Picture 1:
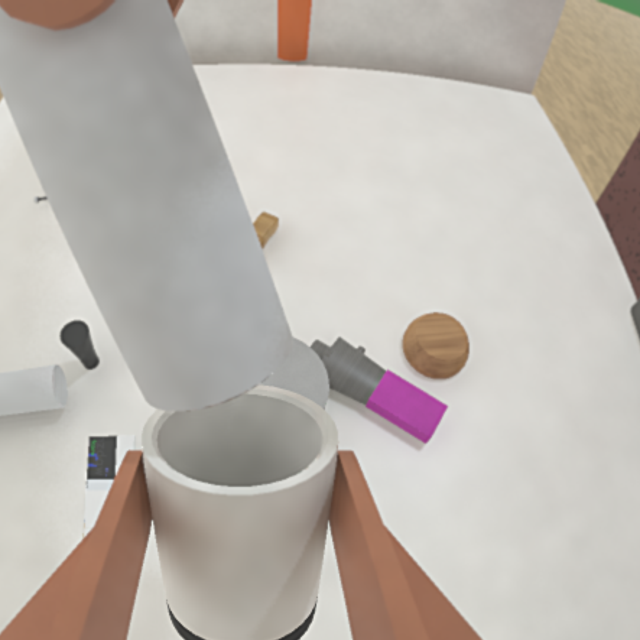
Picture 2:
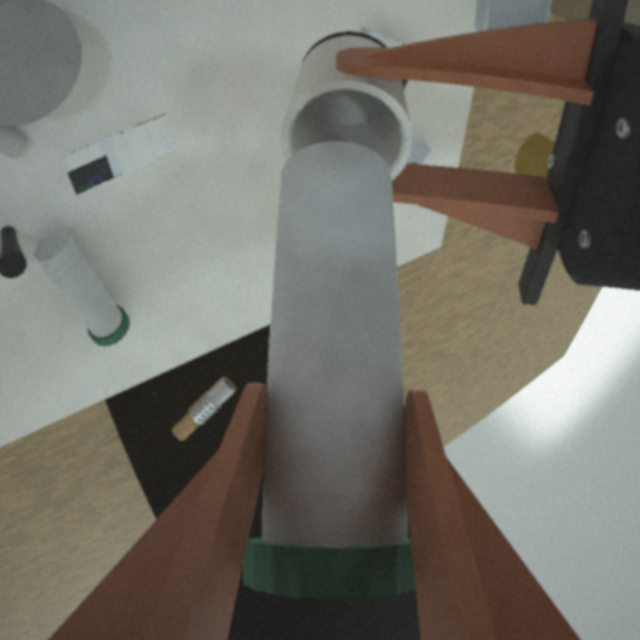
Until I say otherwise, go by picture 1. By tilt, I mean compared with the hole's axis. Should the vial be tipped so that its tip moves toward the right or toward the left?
Its tip should move toward the left.
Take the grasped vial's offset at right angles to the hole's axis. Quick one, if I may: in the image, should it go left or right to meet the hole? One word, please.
right
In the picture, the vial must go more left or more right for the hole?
More right
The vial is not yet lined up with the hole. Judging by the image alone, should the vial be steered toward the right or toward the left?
Toward the right
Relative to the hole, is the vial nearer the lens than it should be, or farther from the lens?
Farther
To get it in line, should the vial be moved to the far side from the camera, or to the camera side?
To the camera side, 2.4 mm.
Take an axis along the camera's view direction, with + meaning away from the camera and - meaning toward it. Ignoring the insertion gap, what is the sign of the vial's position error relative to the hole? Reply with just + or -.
+
